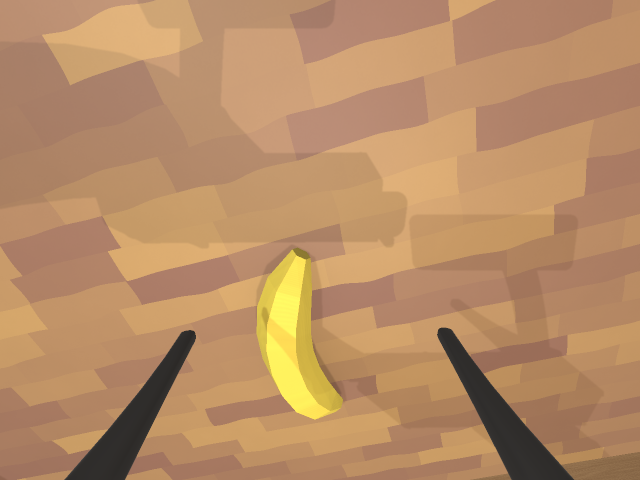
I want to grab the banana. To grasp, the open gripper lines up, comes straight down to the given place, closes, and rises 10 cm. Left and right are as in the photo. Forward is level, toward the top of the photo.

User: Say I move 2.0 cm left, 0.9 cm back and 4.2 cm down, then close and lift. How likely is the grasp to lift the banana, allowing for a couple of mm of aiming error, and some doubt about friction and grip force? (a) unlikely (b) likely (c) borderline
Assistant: c

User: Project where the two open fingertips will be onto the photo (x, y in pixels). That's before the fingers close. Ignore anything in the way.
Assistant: (189, 292) and (367, 290)

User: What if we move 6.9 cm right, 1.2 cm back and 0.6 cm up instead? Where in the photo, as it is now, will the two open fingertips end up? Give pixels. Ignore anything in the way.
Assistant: (374, 367) and (613, 365)

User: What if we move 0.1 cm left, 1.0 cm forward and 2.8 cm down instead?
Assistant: (211, 275) and (414, 273)
